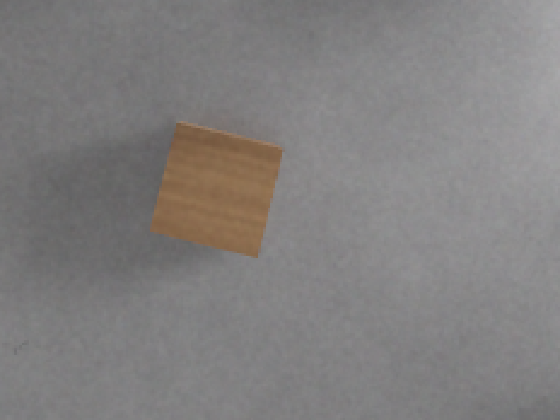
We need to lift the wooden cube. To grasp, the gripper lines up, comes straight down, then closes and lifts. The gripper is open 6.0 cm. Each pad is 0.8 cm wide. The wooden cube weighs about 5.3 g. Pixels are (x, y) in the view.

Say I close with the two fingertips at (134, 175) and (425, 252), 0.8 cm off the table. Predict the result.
It's held firmly, and lifts cleanly.
